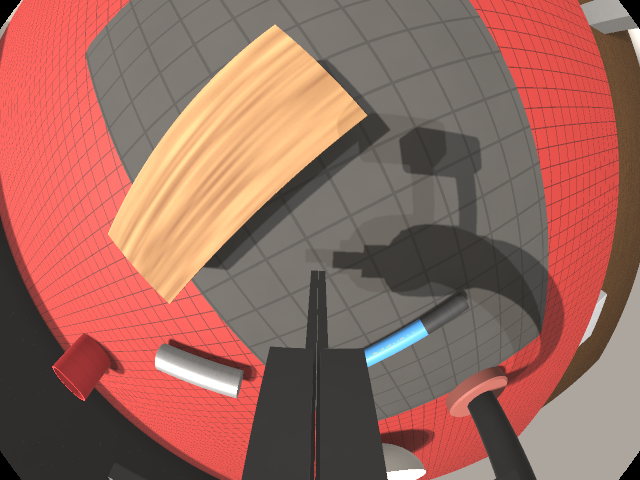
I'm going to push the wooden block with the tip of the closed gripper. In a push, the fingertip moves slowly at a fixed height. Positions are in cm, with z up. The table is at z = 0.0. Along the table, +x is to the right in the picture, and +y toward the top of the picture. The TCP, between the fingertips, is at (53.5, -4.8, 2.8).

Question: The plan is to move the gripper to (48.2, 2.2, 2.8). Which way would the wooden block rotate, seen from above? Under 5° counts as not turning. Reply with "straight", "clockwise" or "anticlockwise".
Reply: anticlockwise

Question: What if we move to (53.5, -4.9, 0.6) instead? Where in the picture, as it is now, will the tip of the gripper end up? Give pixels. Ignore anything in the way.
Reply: (318, 264)

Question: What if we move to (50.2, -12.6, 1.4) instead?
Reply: (278, 352)

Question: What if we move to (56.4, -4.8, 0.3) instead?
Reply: (361, 260)

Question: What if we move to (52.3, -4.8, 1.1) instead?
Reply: (300, 266)

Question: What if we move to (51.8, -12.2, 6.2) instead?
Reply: (292, 400)
